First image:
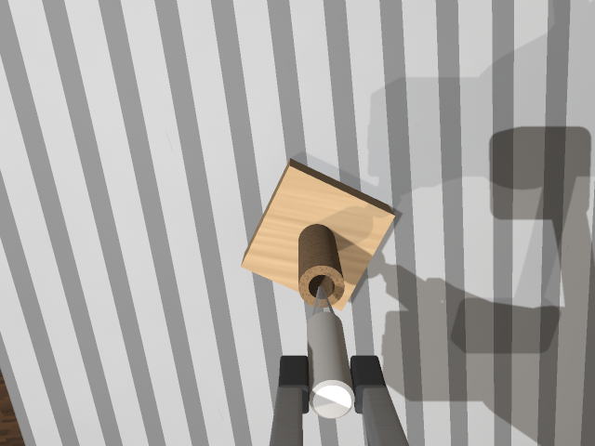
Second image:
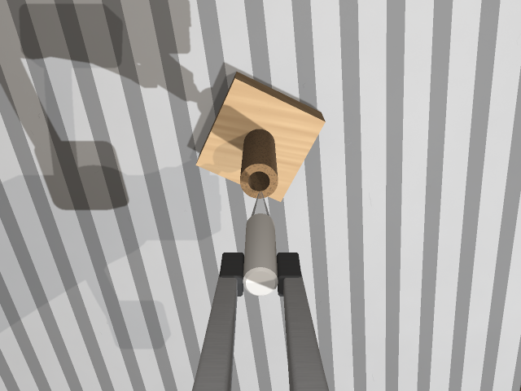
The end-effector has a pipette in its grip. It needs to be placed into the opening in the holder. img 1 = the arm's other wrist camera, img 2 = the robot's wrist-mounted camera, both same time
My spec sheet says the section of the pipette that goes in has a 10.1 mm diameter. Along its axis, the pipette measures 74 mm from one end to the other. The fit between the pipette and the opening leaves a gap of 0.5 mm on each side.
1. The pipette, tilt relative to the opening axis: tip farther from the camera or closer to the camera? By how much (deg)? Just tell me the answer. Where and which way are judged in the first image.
0 degrees
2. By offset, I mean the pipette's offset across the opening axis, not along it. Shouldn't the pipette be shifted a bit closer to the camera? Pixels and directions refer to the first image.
No
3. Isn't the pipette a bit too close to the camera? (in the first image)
Yes
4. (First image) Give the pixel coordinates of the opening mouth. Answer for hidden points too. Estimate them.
[321, 286]
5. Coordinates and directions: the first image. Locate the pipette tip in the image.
[320, 288]
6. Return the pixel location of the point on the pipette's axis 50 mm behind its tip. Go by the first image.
[327, 354]
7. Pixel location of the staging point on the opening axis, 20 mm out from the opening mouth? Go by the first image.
[323, 308]
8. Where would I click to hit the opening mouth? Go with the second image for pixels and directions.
[259, 181]
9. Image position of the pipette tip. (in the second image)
[260, 193]
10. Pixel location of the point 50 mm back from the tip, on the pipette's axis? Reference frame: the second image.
[260, 247]
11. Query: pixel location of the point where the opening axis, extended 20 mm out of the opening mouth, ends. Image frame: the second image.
[258, 198]
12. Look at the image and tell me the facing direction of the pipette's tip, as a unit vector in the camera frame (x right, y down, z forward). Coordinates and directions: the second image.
[0.00, -0.43, 0.90]
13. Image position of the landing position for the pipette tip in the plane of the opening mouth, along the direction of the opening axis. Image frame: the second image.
[260, 186]
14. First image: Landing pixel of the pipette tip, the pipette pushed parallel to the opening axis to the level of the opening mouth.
[319, 280]
